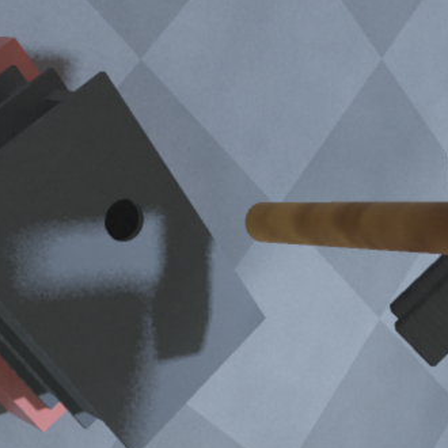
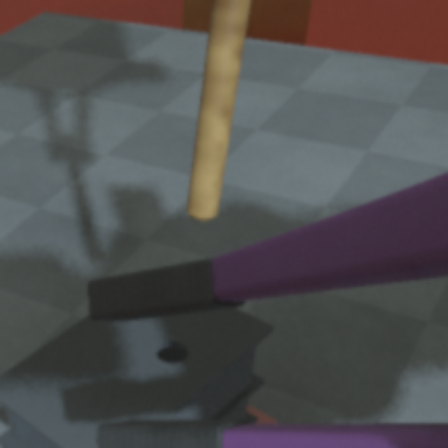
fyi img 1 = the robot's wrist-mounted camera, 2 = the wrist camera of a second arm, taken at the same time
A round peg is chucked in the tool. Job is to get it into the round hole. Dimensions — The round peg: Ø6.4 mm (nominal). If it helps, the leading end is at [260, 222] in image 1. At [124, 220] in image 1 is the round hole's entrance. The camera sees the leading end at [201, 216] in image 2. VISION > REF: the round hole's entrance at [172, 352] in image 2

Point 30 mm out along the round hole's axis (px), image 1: [223, 245]
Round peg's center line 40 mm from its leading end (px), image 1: [412, 227]
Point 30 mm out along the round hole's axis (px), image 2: [175, 246]
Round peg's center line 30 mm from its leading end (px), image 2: [224, 51]
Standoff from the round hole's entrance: 37.4 mm
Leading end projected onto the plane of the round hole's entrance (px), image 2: [193, 353]
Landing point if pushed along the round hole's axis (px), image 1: [132, 193]

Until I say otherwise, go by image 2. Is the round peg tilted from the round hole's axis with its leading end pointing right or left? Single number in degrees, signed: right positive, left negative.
-5

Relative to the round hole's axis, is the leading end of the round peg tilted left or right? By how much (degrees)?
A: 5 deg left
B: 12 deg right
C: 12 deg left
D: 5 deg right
A

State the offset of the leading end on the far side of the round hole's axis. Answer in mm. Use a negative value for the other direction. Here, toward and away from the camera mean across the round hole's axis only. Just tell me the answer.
-0.2

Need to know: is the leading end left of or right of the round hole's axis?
Right

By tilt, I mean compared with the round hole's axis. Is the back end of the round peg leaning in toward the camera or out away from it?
away

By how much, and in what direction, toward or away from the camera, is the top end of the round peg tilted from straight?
12° away from the camera

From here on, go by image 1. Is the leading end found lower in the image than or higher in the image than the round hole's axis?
Higher
